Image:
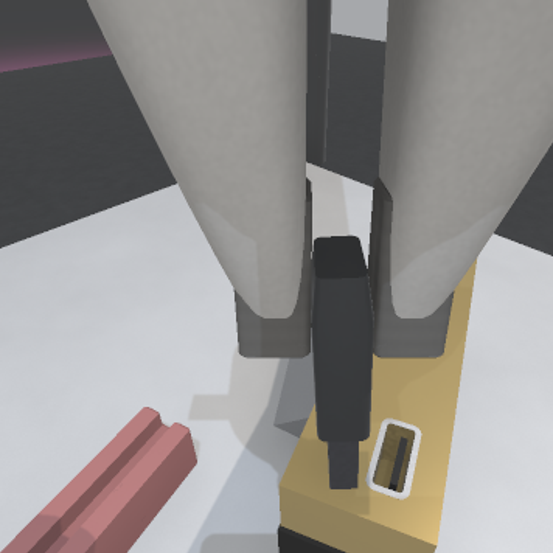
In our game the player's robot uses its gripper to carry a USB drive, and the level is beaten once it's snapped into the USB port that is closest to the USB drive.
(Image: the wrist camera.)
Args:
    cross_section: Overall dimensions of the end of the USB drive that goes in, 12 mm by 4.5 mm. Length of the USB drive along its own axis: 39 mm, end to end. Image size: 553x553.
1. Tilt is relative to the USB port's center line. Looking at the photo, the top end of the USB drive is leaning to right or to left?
left
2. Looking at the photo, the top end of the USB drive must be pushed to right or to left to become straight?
right
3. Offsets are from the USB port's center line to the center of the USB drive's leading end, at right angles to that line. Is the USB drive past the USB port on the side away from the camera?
No
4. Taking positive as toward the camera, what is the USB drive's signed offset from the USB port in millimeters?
+5 mm
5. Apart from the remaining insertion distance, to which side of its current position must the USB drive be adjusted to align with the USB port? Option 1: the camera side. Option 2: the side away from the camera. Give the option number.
2
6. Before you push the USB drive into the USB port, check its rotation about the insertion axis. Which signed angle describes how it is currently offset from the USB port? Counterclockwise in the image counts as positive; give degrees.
+21°
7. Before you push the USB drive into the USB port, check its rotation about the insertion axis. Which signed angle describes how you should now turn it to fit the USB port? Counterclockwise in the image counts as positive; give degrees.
-21°
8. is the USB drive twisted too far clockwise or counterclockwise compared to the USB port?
counterclockwise
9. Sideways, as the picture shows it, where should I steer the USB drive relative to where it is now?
Further right
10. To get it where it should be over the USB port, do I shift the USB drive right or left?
right
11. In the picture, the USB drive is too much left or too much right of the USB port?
Too much left
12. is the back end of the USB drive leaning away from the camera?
yes
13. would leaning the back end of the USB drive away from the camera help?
no
